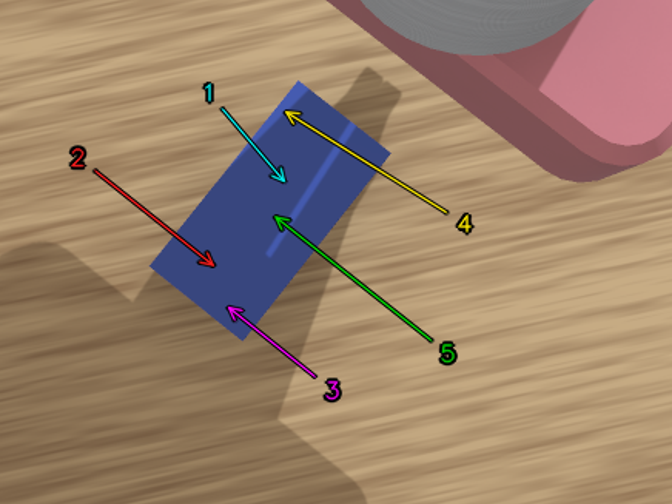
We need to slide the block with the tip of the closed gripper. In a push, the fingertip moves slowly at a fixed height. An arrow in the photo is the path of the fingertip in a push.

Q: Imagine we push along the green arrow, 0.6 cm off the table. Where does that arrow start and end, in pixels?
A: From (431, 340) to (276, 217)

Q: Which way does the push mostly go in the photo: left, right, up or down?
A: left

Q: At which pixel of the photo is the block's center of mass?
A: (270, 211)

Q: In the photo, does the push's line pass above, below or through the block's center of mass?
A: Through it

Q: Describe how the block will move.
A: It slides along with almost no turn.
